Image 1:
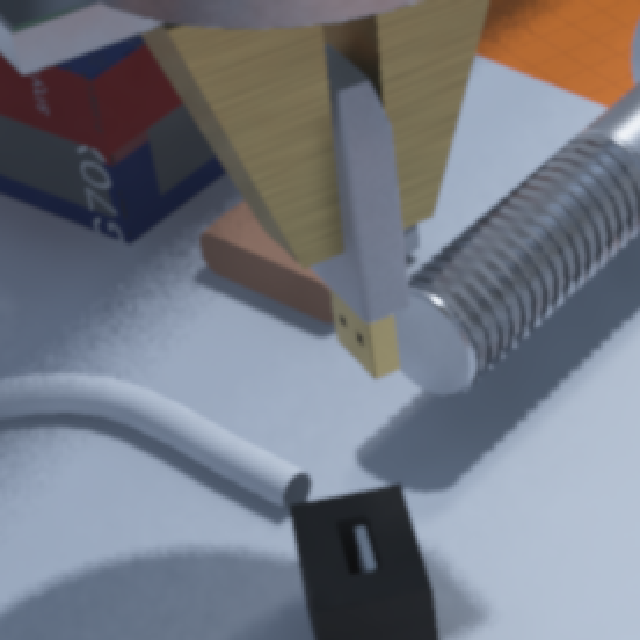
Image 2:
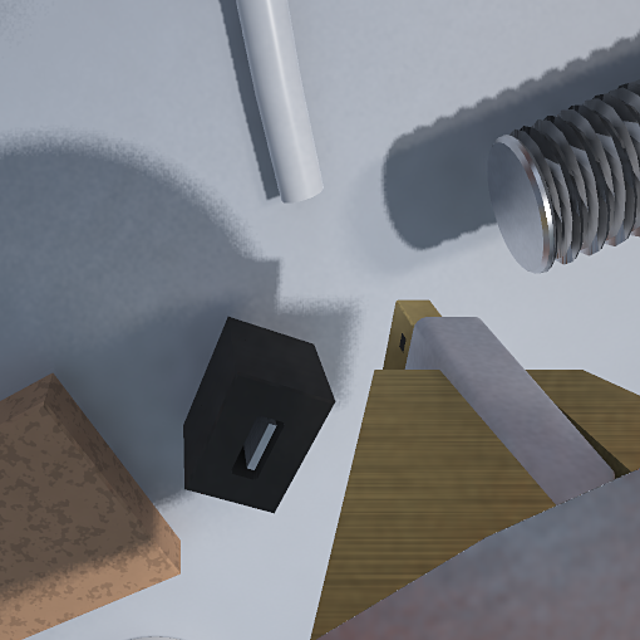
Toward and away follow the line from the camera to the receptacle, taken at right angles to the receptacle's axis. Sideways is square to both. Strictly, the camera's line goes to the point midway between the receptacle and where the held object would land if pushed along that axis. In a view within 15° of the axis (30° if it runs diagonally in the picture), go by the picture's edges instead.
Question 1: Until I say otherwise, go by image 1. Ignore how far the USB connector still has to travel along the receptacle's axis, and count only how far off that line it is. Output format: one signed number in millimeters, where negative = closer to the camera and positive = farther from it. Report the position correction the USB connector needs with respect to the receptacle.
-30
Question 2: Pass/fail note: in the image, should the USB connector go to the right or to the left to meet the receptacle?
To the left
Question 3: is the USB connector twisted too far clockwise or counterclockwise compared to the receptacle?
counterclockwise
